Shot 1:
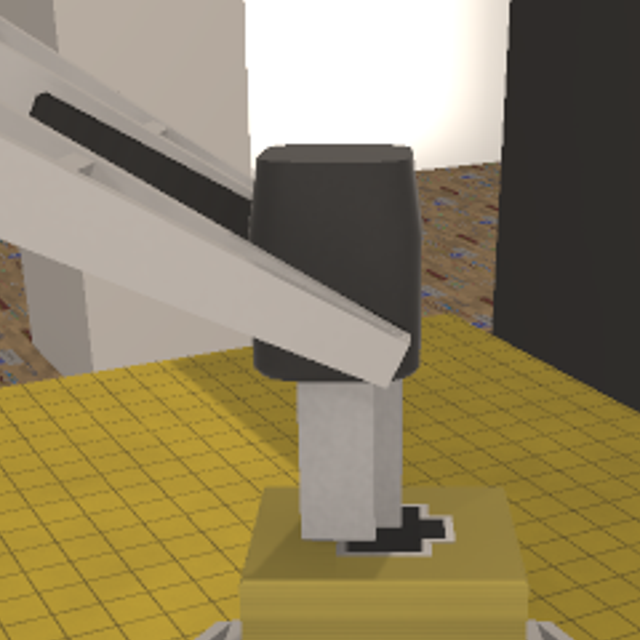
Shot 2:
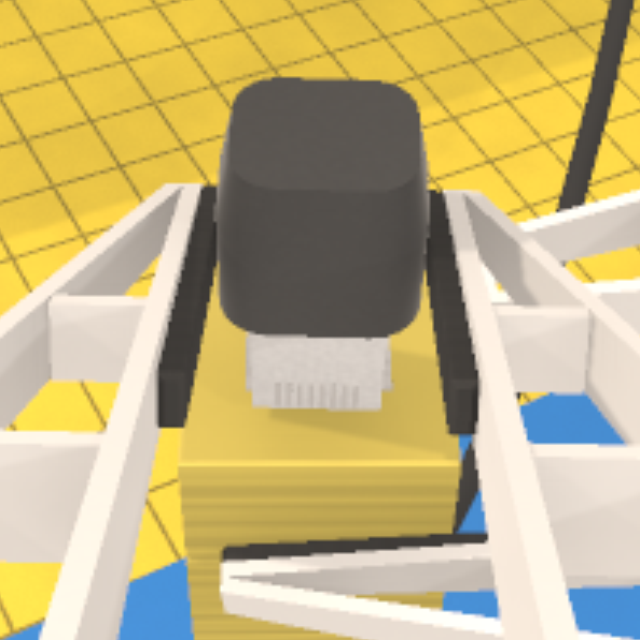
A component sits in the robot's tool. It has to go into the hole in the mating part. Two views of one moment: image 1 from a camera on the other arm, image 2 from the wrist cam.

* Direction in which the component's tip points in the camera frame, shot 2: [-0.03, 0.70, 0.71]
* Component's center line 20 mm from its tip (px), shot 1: [339, 301]
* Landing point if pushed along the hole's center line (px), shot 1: [342, 528]
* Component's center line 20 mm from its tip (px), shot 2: [321, 236]
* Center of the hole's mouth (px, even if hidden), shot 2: [318, 353]
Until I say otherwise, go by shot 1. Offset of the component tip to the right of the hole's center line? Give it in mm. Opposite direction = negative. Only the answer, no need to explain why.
-3.9
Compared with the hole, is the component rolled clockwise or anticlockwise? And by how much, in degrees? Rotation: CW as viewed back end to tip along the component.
2° clockwise
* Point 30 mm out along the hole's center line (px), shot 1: [384, 191]
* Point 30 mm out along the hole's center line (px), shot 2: [322, 126]
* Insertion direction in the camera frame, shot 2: [-0.02, 0.70, 0.72]
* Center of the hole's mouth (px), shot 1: [384, 528]
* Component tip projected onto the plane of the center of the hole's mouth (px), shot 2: [316, 387]
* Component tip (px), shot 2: [316, 381]
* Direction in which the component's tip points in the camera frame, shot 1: [0.00, 0.90, 0.44]
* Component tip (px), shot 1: [342, 518]
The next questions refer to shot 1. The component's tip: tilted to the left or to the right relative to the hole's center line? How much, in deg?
0°
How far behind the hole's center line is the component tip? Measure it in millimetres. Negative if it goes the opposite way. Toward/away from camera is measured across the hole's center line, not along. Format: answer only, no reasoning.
0.2
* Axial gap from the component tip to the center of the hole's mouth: 0.9 mm
